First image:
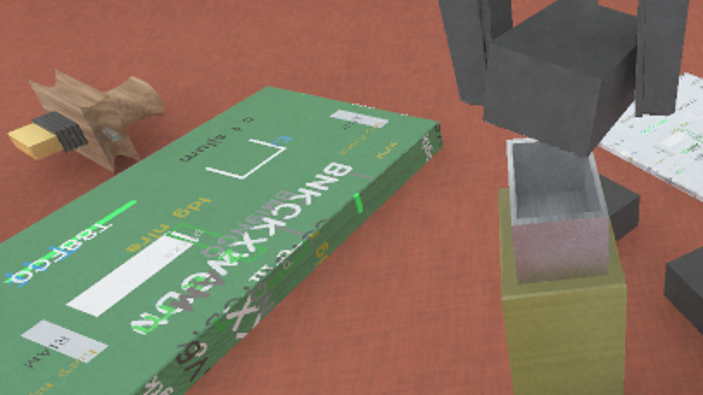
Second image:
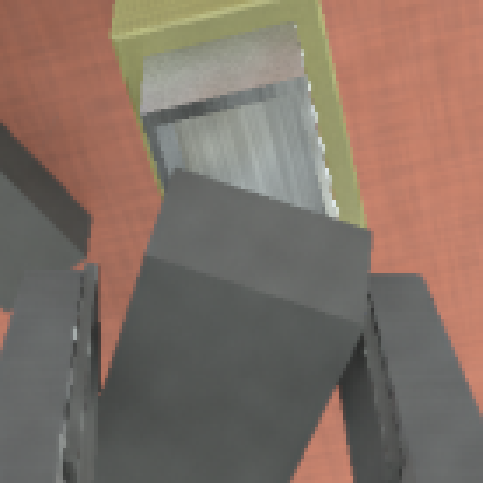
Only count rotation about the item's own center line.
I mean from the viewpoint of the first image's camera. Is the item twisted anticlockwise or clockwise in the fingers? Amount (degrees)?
Clockwise, 14°
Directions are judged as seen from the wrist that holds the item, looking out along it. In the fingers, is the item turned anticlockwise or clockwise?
Clockwise
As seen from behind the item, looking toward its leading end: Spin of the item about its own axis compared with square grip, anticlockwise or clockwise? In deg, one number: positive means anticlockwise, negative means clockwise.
-14
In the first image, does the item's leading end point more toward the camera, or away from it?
Away
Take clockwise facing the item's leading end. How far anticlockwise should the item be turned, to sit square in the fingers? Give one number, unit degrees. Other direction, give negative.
-14
